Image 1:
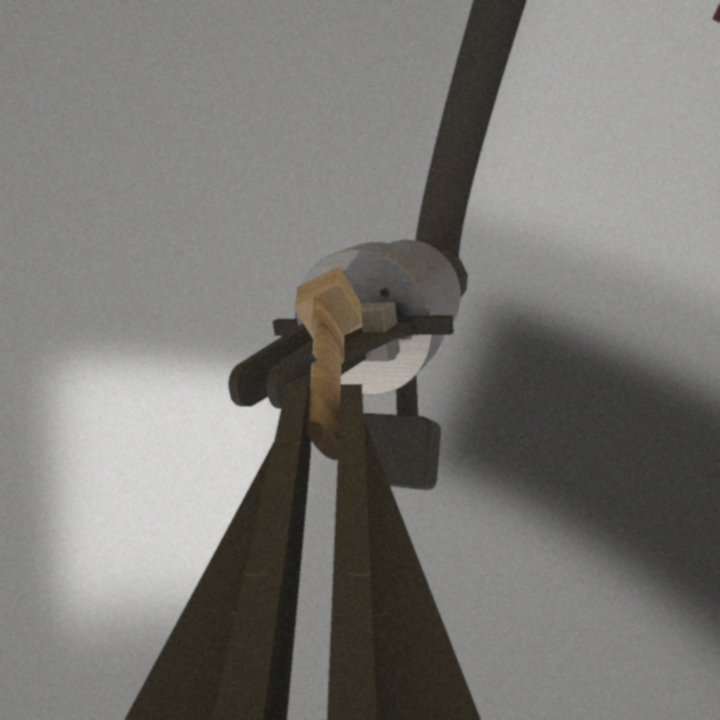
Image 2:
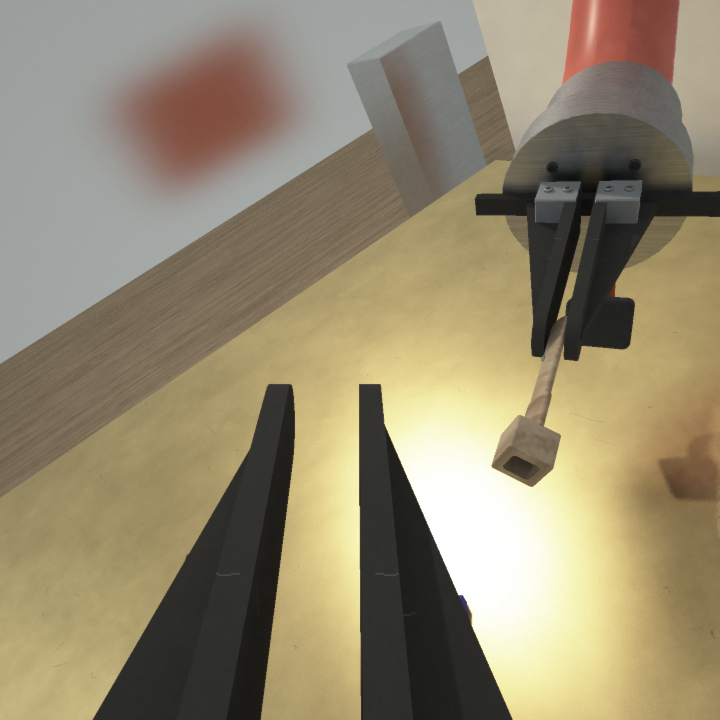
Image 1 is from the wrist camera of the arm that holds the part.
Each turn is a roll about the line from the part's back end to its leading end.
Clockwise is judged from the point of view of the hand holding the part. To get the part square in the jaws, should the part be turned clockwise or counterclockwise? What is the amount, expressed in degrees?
27.7° clockwise
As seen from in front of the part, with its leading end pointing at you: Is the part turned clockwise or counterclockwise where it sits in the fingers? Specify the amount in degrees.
27.7° clockwise
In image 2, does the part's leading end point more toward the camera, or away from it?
Toward
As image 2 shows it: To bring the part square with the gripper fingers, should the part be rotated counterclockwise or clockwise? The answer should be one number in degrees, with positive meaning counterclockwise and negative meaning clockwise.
27.7
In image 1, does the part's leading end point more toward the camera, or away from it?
Away
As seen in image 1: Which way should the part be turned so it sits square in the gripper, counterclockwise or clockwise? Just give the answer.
Clockwise
